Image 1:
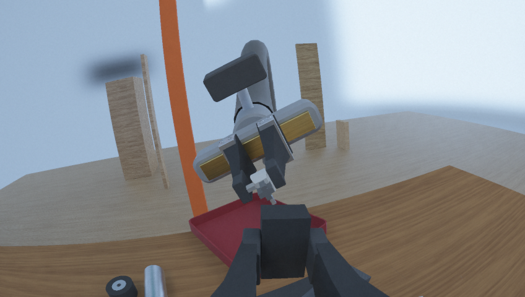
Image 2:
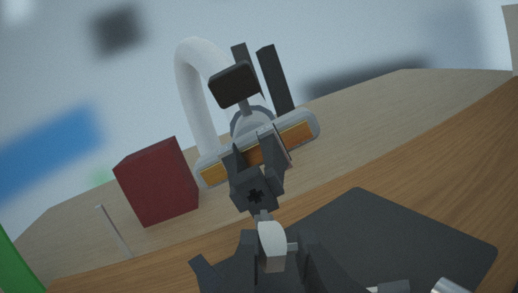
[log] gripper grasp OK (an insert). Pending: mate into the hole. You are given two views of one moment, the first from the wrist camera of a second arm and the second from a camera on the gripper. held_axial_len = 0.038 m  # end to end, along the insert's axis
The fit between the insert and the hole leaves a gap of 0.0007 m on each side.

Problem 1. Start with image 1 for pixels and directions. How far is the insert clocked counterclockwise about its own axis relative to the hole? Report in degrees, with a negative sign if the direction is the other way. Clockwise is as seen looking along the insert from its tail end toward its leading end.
-28
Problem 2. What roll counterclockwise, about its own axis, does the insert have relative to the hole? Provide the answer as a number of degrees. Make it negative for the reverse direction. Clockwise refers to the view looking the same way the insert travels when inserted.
-28
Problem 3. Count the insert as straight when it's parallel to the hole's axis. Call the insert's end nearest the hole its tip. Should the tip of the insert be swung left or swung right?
It should be swung left.
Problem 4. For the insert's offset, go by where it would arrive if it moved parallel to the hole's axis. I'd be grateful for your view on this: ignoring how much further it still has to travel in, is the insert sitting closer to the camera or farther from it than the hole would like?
closer
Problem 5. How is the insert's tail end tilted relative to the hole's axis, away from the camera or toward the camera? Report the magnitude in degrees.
Away, 4°
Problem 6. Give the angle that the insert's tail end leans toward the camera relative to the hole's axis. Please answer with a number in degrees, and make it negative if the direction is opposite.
-4
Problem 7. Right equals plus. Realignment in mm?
4.1 mm
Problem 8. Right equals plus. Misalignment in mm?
-4.1 mm
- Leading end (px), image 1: (266, 193)
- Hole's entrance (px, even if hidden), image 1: (281, 230)
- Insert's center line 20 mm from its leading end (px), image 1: (263, 184)
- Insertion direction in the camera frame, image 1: [0.05, 0.21, -0.98]
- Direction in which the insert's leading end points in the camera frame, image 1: [0.09, 0.14, -0.99]
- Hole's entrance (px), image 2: (255, 196)
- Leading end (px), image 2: (263, 216)
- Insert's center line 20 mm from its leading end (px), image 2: (269, 239)
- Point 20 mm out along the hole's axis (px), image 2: (257, 211)
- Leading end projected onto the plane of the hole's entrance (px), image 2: (258, 187)
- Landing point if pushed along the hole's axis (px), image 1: (271, 221)
